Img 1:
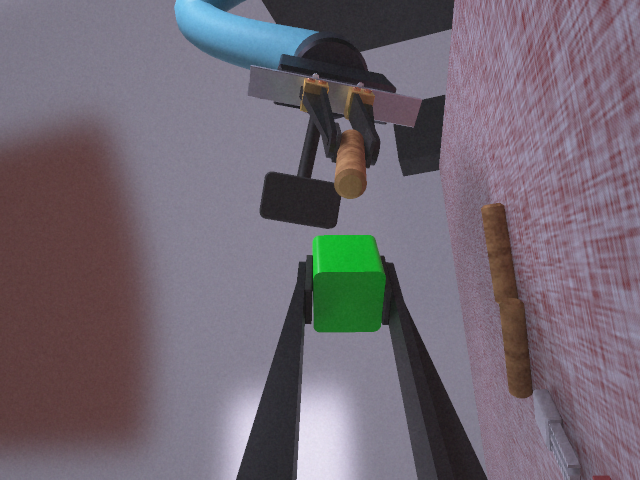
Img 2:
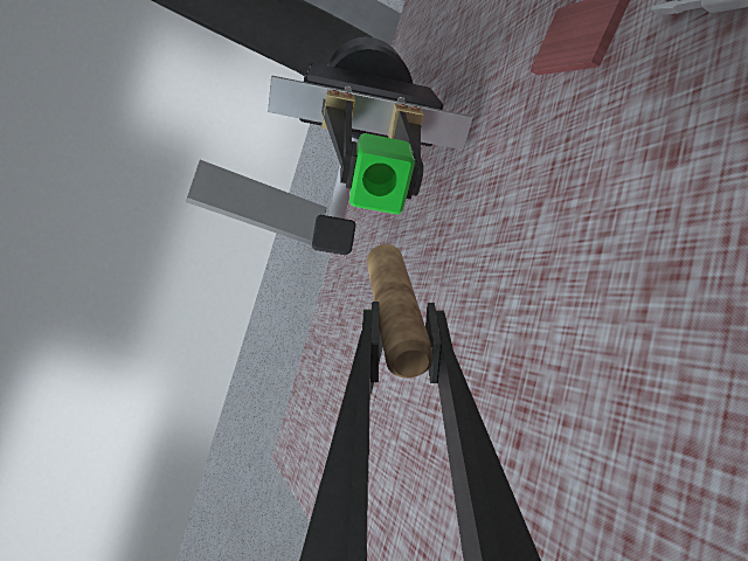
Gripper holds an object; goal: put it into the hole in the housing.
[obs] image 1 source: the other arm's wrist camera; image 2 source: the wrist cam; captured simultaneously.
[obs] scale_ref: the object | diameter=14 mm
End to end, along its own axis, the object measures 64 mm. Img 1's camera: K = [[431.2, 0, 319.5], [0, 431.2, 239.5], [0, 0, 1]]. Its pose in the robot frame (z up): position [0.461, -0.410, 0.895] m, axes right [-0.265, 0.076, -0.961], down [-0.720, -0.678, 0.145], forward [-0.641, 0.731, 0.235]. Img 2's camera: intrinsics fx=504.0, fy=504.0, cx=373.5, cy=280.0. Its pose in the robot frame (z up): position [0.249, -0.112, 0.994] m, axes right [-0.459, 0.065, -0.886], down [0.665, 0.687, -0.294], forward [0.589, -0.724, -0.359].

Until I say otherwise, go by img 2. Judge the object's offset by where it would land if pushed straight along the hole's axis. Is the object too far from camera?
Yes
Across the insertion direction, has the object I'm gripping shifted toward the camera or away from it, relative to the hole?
It has shifted away from the camera.
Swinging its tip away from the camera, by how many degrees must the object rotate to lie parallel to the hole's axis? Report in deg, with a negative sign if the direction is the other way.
1
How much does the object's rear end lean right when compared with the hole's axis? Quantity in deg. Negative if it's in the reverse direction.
5
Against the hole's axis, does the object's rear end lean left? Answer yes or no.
no
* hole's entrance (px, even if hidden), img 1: (340,264)
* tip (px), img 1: (350,185)
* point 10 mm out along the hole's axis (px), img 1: (338,251)
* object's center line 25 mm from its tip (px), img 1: (350,165)
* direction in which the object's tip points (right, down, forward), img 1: [-0.07, 0.50, -0.87]
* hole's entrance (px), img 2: (379,179)
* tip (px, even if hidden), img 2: (384,257)
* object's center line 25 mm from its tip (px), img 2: (392,291)
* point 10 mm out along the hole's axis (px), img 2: (380,188)
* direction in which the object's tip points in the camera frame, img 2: [-0.10, -0.51, 0.86]
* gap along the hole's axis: 28.0 mm
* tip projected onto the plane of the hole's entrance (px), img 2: (382,228)
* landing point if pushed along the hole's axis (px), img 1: (357,216)
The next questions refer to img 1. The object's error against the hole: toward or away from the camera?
Toward
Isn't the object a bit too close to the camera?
Yes
